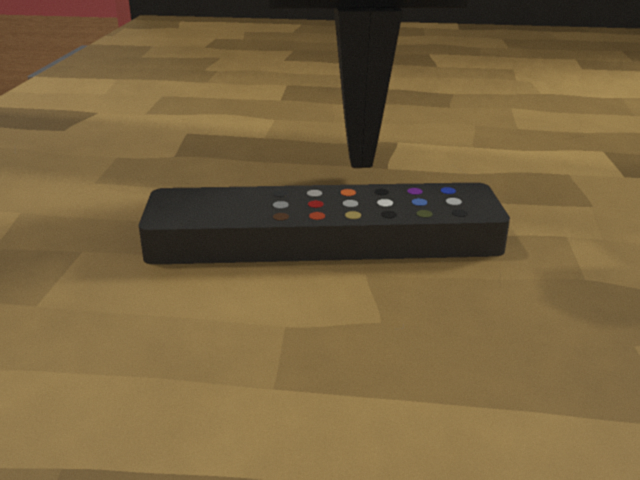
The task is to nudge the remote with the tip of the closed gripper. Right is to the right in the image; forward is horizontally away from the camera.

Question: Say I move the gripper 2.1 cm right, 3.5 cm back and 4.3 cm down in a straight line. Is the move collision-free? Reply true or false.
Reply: false
